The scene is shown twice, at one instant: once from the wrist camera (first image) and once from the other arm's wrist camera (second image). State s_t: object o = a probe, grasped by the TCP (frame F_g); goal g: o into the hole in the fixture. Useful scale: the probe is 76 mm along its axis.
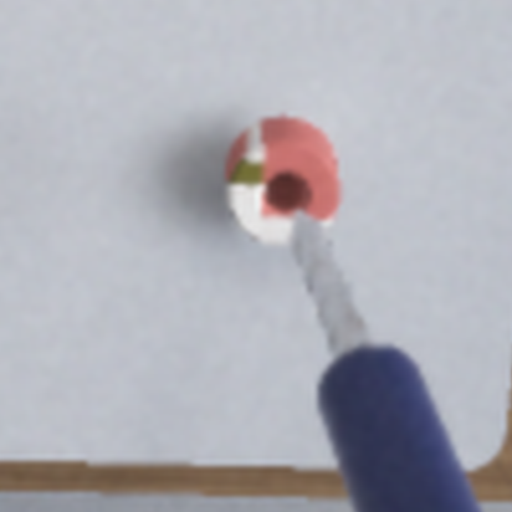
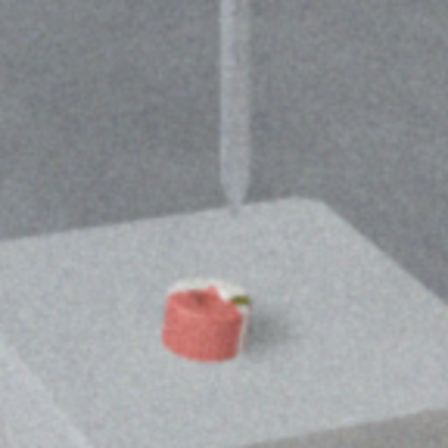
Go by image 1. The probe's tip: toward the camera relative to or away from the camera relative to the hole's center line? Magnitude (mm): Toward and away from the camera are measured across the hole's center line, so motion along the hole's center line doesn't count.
toward, 3 mm

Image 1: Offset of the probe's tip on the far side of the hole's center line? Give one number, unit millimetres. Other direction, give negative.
-3

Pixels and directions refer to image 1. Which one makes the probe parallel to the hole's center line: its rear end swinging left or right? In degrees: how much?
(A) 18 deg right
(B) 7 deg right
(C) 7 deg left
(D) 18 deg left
C

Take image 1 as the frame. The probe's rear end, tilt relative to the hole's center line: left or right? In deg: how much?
right, 7 deg

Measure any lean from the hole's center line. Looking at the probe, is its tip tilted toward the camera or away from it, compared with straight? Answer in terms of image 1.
toward

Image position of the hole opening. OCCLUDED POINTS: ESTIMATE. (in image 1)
x=284, y=195

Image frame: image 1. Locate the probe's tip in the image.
x=298, y=212

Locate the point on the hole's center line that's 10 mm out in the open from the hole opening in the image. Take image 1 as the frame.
x=288, y=243

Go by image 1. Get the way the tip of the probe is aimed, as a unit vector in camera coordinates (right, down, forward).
[-0.12, -0.56, 0.82]

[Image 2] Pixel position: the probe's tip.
x=235, y=217

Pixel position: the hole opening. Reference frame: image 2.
x=209, y=296

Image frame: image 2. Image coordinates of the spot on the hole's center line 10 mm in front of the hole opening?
x=222, y=216

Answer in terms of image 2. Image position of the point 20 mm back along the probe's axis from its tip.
x=236, y=39

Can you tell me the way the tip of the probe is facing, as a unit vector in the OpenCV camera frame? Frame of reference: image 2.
[0.13, 0.82, 0.56]

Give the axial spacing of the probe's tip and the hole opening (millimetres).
12 mm

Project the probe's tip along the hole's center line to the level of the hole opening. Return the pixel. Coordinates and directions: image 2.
x=219, y=311

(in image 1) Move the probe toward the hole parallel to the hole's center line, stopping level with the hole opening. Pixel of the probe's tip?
x=292, y=157
